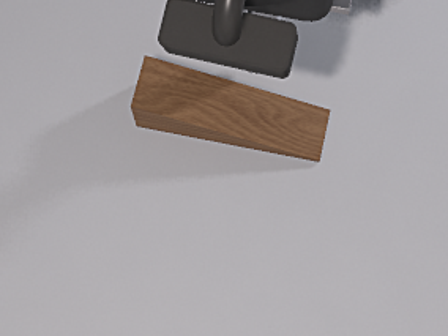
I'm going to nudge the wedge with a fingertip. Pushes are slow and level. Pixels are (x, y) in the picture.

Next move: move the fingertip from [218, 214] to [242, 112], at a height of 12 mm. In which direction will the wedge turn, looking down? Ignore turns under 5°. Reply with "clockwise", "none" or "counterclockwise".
counterclockwise

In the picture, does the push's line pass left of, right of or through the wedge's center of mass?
Right of it

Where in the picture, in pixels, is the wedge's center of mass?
[207, 107]

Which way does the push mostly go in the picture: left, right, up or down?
up
